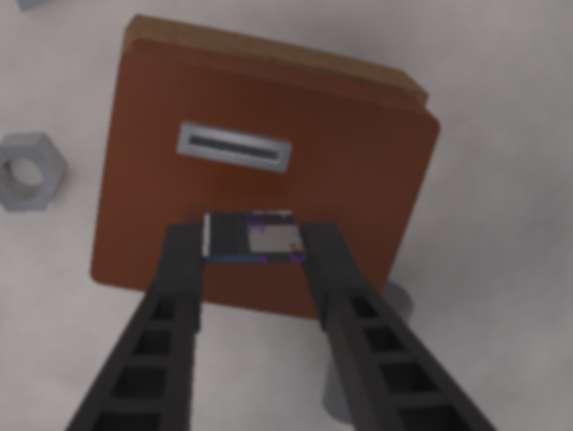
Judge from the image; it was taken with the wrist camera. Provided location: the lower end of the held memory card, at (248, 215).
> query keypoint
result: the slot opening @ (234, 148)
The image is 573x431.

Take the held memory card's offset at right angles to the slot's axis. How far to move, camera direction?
19 mm toward the camera.
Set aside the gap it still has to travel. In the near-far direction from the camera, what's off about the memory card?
It's too far from the camera.
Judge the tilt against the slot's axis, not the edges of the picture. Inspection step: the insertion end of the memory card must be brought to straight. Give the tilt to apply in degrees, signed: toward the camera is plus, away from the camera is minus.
8°
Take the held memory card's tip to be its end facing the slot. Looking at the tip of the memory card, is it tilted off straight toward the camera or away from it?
Away
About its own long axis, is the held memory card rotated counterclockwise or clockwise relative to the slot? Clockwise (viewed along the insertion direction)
Counterclockwise
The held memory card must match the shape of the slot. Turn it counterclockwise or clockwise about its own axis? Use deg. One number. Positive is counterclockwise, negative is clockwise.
-12
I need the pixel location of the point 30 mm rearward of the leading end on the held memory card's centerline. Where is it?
(254, 255)
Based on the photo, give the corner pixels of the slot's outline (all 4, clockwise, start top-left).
(190, 135), (280, 152), (277, 162), (188, 145)
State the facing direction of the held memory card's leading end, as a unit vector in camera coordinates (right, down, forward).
[0.03, -0.32, 0.95]
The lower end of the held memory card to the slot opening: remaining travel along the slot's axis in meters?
0.002 m
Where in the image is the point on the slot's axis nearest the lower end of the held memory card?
(234, 151)
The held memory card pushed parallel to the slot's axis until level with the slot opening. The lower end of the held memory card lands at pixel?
(248, 212)
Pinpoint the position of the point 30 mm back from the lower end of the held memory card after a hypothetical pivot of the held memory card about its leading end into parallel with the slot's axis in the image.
(255, 271)
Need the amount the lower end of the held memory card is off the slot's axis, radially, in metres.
0.020 m
